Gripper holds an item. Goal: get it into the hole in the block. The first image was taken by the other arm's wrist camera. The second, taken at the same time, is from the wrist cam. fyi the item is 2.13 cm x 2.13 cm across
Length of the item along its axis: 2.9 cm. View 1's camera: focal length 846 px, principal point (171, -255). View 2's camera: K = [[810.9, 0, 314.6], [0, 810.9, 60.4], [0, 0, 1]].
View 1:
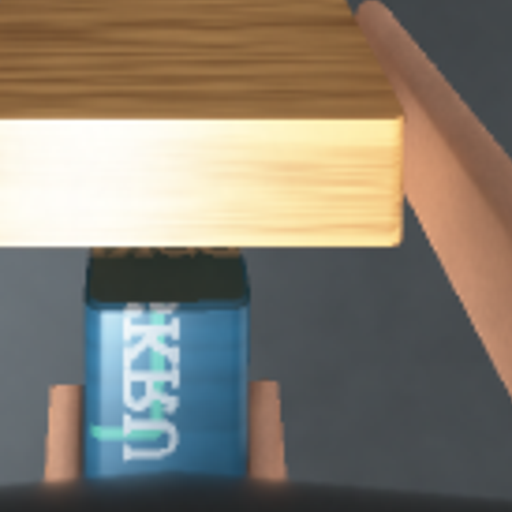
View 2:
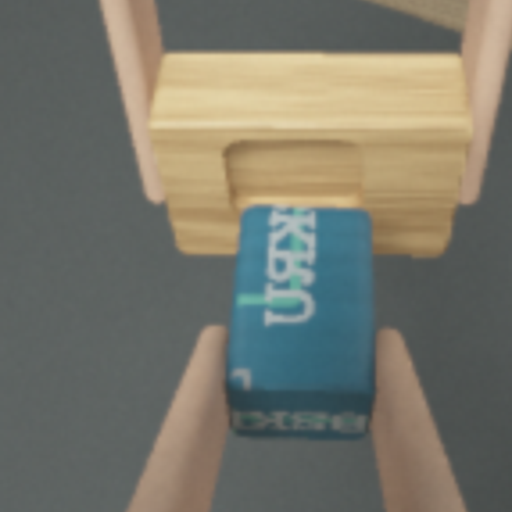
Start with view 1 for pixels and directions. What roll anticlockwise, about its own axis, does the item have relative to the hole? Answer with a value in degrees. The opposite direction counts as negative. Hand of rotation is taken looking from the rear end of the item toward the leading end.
-1.5
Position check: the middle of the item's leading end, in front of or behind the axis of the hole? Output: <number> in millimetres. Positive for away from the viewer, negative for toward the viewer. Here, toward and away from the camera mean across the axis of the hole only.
0
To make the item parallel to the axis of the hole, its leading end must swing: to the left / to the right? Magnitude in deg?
0.6° left
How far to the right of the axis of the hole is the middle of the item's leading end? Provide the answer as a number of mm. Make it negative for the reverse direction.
2
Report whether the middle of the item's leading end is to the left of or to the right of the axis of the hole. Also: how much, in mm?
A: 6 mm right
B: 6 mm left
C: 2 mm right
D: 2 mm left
C
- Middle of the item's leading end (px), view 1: (166, 248)
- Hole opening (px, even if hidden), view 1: (151, 169)
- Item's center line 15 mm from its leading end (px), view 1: (165, 352)
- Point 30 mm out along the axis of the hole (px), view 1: (151, 375)
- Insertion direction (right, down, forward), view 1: [0.00, -1.00, -0.08]
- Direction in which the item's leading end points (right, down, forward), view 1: [0.01, -1.00, -0.08]
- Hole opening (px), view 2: (295, 181)
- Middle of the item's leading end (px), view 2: (305, 237)
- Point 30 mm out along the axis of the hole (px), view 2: (290, 344)
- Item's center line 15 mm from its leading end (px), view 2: (302, 321)
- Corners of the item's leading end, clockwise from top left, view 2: (244, 203), (368, 207), (360, 268), (249, 264)
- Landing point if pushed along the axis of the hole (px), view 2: (306, 181)
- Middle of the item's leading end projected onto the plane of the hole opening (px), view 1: (166, 169)
